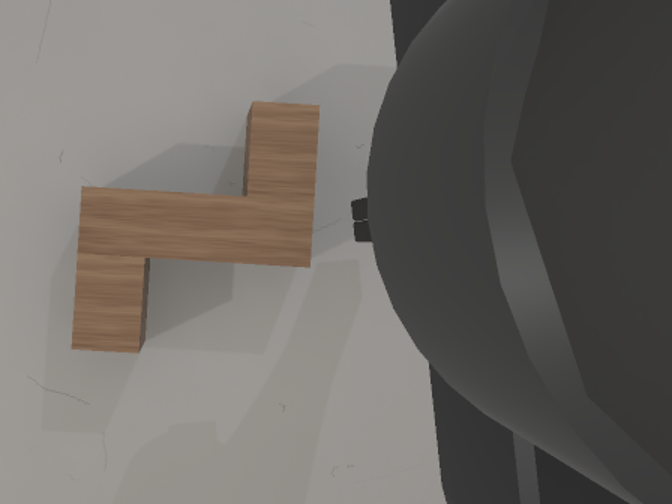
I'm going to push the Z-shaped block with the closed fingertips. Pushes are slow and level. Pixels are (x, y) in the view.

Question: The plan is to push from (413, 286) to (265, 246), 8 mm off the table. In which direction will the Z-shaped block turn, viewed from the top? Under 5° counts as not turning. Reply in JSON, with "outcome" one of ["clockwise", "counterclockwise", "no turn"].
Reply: {"outcome": "no turn"}
